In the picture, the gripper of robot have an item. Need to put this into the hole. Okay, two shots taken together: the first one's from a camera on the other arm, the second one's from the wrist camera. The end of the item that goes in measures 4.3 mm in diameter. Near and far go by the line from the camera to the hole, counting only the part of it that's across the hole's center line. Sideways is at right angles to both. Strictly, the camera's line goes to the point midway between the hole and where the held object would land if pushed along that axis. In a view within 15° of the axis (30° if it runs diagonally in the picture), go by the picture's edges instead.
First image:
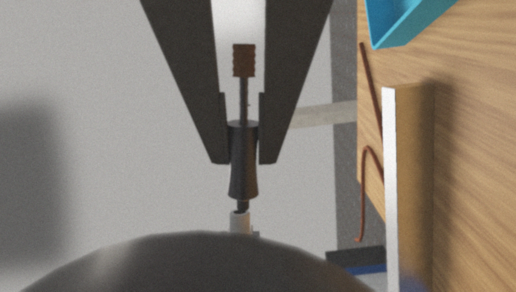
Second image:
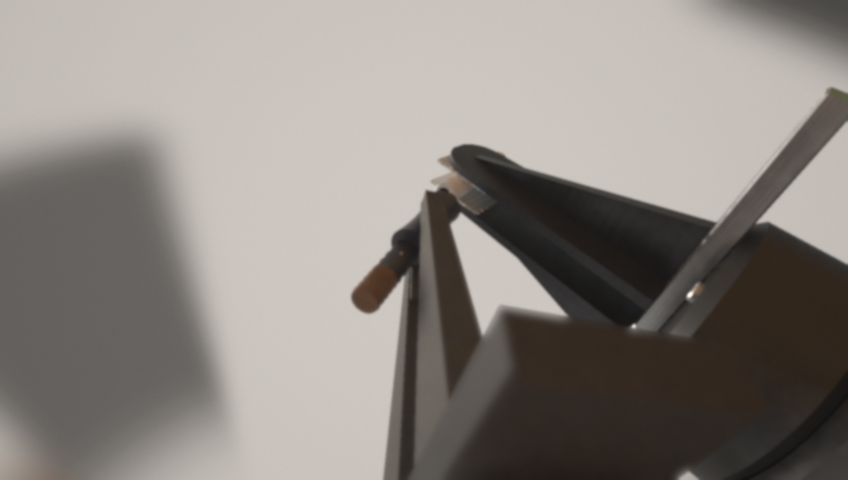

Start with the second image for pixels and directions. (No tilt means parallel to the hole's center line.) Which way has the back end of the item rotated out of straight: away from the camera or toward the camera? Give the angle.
Toward the camera, 8°
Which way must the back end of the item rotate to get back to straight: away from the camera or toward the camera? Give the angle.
Away from the camera, 8°
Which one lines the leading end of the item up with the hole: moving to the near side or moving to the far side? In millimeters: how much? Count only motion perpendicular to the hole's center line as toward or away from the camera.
Far side, 3.1 mm
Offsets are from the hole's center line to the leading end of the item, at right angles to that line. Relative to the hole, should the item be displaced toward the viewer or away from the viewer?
Away from the viewer
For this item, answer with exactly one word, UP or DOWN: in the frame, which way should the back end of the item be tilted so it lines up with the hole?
UP
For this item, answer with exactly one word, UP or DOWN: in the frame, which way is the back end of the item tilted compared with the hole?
DOWN
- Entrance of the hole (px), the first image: [239, 212]
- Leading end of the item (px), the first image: [243, 208]
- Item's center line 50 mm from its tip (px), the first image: [244, 55]
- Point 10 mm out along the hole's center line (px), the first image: [239, 184]
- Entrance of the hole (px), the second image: [444, 194]
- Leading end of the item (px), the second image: [450, 198]
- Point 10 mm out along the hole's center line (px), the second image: [426, 205]
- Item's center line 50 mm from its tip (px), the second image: [371, 292]
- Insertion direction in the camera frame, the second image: [0.57, -0.40, 0.72]
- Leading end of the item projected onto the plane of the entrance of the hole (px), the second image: [454, 196]
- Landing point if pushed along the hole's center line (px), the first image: [243, 215]
